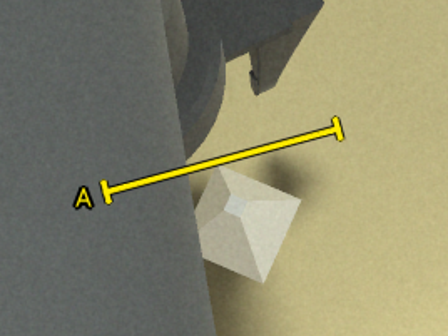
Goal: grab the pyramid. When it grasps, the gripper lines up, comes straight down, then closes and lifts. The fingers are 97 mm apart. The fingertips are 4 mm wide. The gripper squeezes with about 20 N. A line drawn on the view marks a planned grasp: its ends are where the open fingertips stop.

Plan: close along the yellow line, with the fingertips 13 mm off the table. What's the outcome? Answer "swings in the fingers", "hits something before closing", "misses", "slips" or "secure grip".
misses
